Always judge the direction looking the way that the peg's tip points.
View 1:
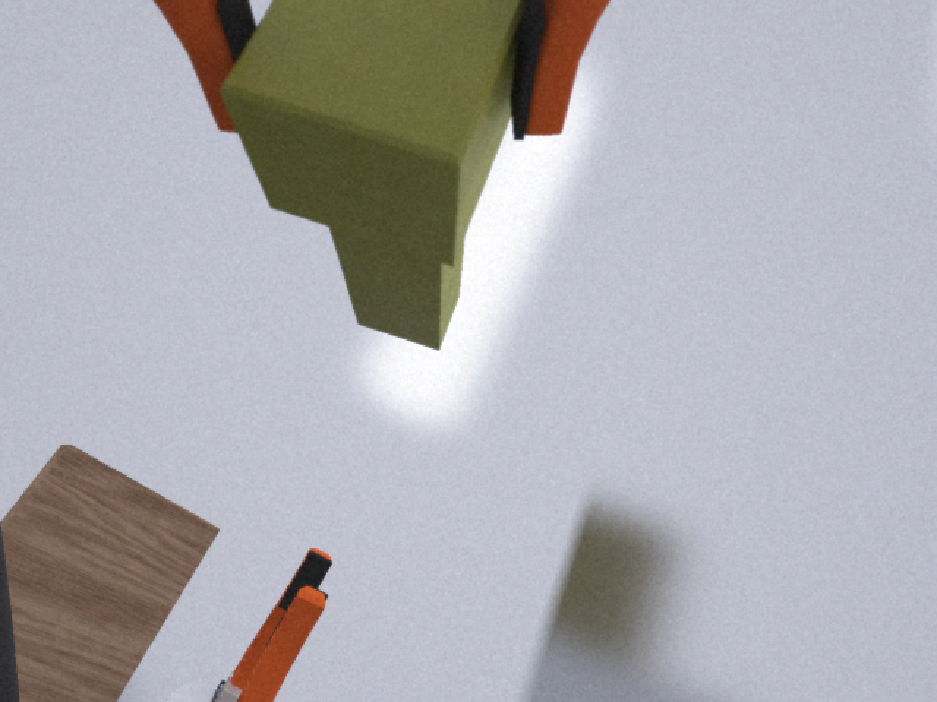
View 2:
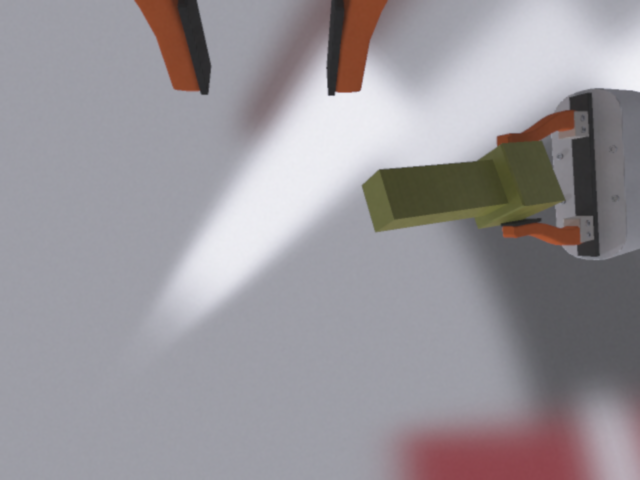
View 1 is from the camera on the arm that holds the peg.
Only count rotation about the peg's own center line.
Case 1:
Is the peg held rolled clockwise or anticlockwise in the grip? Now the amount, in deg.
clockwise, 20°
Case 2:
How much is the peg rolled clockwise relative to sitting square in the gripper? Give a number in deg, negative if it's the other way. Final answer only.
20
